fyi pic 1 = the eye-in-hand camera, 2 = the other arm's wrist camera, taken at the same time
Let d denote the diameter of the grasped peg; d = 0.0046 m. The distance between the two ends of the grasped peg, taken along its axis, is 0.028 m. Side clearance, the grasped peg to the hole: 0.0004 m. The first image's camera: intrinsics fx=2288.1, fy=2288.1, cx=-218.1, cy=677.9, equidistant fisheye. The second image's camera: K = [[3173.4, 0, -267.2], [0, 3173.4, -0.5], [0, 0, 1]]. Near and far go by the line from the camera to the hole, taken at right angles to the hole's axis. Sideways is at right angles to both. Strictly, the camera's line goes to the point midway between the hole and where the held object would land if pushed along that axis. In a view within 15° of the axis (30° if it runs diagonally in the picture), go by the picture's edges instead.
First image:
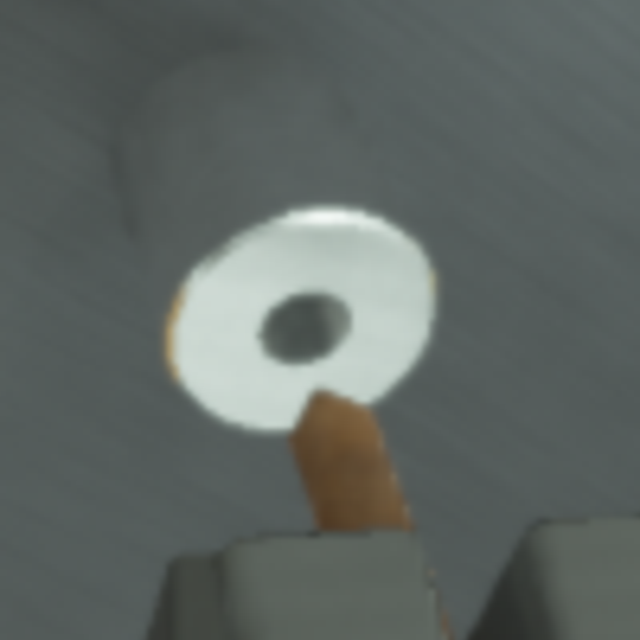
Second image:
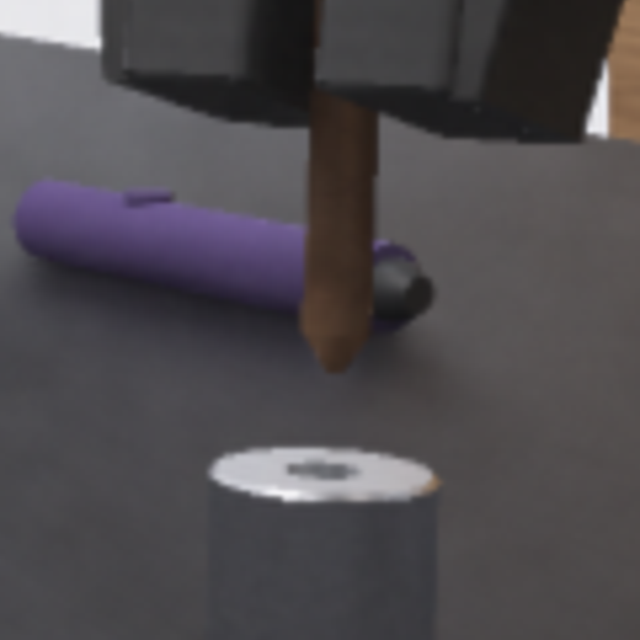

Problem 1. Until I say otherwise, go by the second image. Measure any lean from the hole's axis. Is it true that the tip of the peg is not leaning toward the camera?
No
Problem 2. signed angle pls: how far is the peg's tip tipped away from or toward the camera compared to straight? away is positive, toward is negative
-3°
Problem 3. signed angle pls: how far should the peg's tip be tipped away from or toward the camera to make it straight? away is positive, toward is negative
+3°
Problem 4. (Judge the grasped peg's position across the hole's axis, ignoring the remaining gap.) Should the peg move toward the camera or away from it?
away
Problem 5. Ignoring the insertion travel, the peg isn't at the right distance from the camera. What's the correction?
Move it farther from the camera.
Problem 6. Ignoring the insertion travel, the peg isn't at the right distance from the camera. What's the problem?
It's too close to the camera.
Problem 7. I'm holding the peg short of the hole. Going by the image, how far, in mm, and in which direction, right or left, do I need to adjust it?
0.6 mm, left
